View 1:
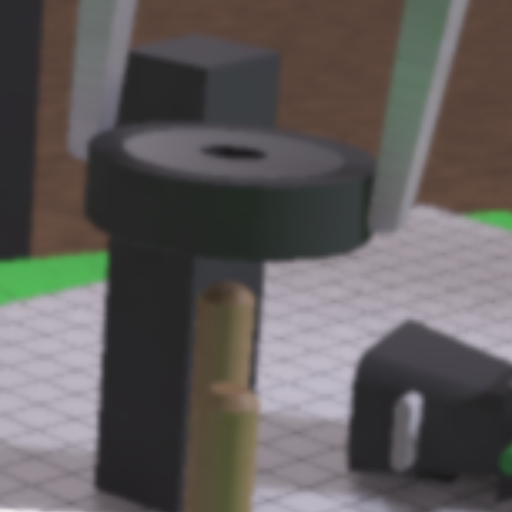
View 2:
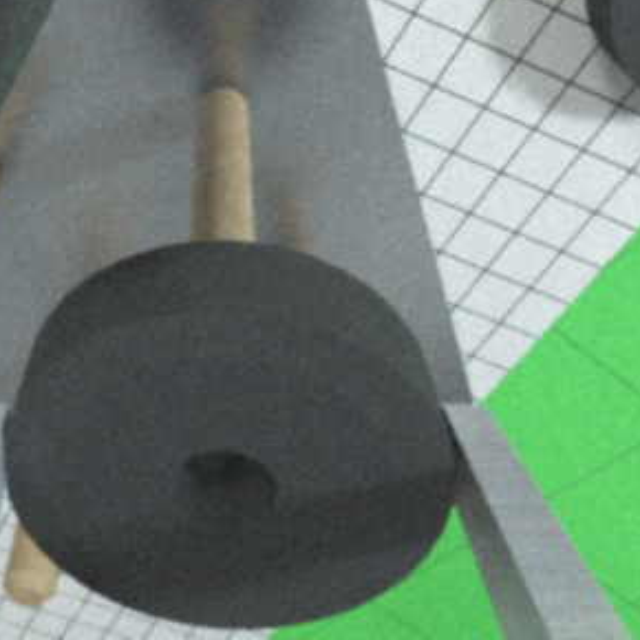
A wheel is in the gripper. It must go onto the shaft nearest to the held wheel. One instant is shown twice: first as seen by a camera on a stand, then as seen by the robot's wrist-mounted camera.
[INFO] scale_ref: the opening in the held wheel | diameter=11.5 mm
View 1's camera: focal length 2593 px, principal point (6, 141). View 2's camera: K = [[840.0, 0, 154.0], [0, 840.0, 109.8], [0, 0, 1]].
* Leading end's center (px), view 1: (227, 226)
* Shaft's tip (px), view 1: (226, 286)
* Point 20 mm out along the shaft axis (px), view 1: (235, 172)
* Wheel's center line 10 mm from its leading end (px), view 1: (232, 167)
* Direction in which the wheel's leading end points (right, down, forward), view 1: [-0.06, 0.98, 0.20]
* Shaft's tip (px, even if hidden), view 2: (220, 310)
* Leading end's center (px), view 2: (224, 402)
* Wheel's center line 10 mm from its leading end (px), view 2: (223, 469)
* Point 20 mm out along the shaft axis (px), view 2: (219, 434)
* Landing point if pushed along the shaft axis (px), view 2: (224, 333)
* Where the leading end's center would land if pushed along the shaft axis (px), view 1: (222, 293)
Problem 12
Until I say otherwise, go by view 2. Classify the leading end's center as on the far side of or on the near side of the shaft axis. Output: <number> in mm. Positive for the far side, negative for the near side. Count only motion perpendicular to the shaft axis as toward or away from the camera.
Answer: 4
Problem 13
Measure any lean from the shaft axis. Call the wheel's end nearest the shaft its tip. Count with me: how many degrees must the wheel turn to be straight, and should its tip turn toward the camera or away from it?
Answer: 2.4 degrees, toward the camera.
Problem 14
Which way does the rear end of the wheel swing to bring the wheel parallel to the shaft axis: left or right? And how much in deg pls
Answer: Right, 0.3°
